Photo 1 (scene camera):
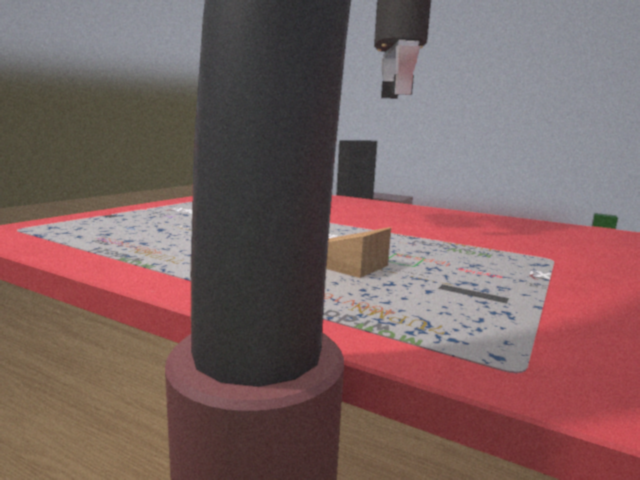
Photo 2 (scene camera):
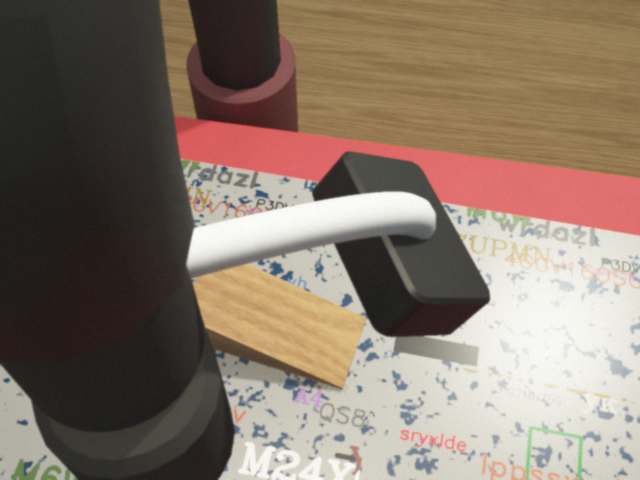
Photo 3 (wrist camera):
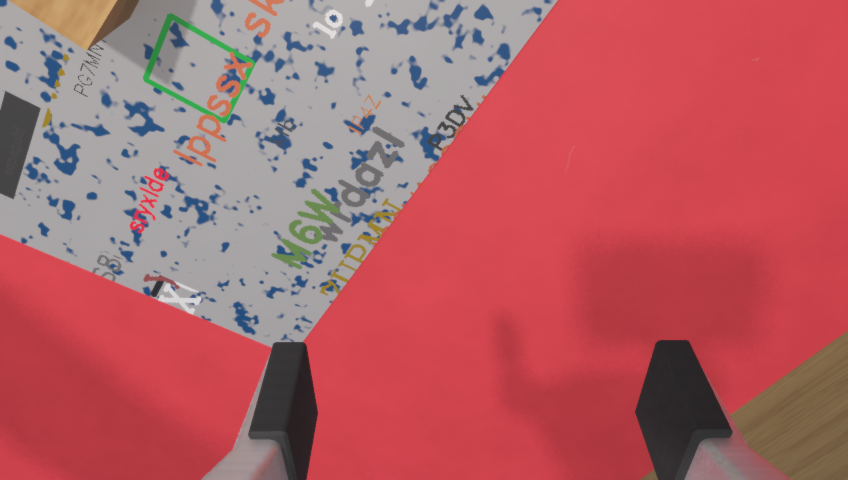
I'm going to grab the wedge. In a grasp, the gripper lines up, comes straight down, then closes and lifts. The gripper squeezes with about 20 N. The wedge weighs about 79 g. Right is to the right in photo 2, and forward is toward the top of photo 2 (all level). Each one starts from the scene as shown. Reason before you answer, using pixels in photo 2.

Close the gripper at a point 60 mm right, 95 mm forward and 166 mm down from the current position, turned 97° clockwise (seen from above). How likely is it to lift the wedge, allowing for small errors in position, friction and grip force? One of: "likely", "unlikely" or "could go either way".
Open fingertips: (267, 396) and (364, 371)
Their height above the table: 8 mm
Way in: clear.
The fingers overlap it by 3 mm from their tips.
They meet a corner or a slope.
That's too steep for friction to hold.
Answer: unlikely

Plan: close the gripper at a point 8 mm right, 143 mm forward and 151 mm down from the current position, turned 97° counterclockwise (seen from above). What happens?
Open fingertips: (193, 330) and (282, 289)
Their height above the table: 23 mm
Way in: a finger hits the wedge at (183, 308).
Answer: A finger hits the wedge on the way in.
